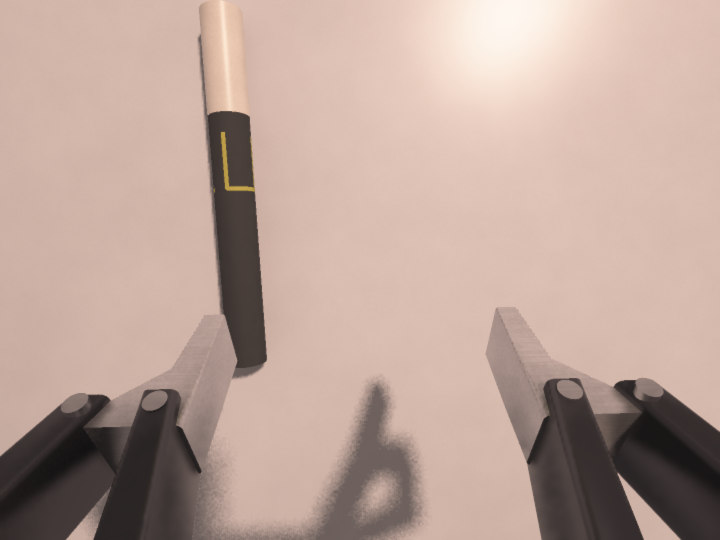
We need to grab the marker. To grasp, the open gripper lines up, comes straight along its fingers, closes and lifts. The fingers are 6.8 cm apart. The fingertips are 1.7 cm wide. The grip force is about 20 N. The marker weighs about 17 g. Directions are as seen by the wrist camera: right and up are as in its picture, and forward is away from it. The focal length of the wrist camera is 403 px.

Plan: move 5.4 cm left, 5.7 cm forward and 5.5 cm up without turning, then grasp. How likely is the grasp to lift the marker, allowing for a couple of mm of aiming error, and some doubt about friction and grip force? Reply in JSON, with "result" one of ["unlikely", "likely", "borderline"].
{"result": "likely"}

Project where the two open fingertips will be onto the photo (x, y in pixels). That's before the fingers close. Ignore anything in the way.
(143, 178) and (311, 174)

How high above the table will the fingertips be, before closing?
0.8 cm

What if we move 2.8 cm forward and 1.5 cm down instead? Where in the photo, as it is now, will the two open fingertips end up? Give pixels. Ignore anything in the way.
(258, 370) and (463, 365)

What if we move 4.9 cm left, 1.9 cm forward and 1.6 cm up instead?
(93, 276) and (313, 270)

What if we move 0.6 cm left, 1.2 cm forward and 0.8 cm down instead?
(224, 359) and (457, 352)

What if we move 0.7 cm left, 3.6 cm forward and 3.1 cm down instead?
(243, 410) and (436, 405)

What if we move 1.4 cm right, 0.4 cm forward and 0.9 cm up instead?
(289, 302) and (537, 296)

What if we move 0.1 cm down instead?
(231, 342) and (490, 335)

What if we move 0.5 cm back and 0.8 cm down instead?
(225, 373) and (496, 366)
